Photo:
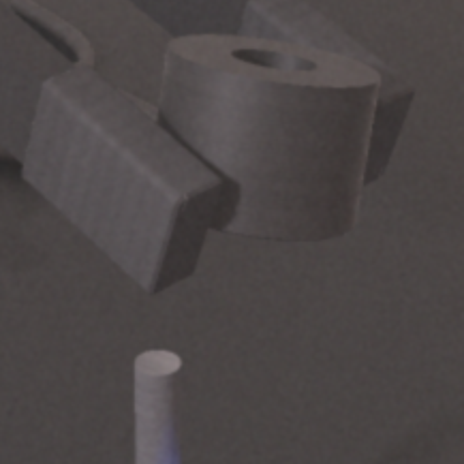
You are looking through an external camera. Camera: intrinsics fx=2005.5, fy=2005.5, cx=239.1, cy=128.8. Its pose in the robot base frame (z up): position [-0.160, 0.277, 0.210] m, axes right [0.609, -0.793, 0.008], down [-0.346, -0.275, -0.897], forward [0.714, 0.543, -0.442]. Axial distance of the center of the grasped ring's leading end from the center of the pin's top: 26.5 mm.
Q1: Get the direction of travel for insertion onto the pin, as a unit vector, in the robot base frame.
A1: [0.00, 0.00, -1.00]
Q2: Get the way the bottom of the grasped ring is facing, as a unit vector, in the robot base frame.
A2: [-0.26, -0.02, -0.96]
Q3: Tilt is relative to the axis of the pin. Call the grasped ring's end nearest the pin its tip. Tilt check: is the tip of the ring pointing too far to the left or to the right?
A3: left
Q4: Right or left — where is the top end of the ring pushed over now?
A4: It is pushed over to the right.
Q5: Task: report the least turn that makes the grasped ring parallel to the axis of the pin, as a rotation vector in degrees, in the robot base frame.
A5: [1, -15, 0]
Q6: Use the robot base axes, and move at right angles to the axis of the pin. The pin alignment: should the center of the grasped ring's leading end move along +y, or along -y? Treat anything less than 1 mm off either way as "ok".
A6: +y
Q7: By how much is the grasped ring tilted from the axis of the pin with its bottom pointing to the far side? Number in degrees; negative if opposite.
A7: -13
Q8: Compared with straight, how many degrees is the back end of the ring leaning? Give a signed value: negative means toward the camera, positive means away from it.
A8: +13°
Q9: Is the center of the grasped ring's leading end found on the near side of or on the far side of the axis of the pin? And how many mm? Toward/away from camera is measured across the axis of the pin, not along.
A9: near side, 1.3 mm
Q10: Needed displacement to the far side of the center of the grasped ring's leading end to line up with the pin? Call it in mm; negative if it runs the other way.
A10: 1.3
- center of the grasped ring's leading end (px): (250, 208)
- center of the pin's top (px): (157, 362)
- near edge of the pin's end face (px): (157, 375)
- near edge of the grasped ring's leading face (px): (256, 238)
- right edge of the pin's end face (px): (180, 362)
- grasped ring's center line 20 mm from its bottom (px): (272, 70)
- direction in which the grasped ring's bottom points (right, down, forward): [-0.15, 0.96, 0.23]
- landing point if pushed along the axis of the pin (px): (248, 367)
